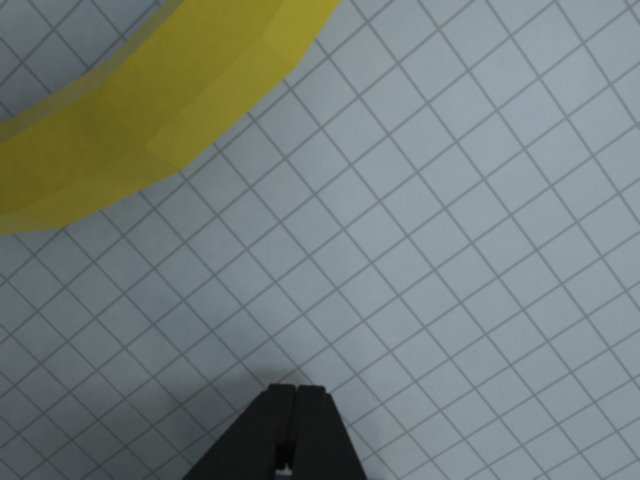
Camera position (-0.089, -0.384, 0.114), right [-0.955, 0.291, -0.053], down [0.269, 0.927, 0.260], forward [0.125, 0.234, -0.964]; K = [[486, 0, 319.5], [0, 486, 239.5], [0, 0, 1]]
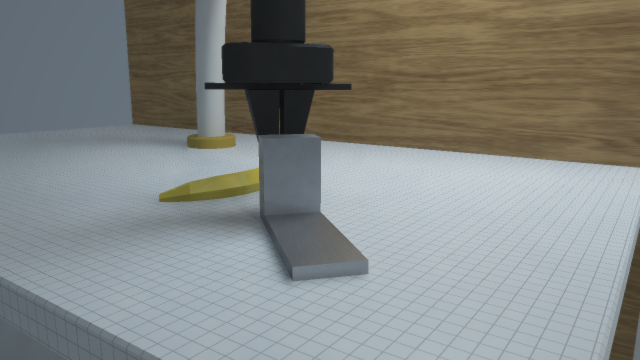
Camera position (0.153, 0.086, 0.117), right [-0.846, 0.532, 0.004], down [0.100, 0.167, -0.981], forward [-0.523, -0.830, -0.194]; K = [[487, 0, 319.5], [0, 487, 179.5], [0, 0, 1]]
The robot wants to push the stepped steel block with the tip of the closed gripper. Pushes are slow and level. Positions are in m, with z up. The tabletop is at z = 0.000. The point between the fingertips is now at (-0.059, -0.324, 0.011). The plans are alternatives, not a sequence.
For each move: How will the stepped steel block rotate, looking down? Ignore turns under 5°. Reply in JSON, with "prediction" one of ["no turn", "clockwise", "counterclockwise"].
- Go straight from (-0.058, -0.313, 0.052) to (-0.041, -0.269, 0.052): {"prediction": "no turn"}
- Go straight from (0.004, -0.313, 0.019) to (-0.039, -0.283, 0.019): {"prediction": "clockwise"}
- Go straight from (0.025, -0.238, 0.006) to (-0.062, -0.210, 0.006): {"prediction": "counterclockwise"}
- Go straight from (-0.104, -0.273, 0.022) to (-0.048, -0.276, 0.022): {"prediction": "counterclockwise"}
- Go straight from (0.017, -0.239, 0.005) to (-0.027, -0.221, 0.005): {"prediction": "counterclockwise"}
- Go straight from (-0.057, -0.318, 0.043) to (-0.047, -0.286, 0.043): {"prediction": "no turn"}
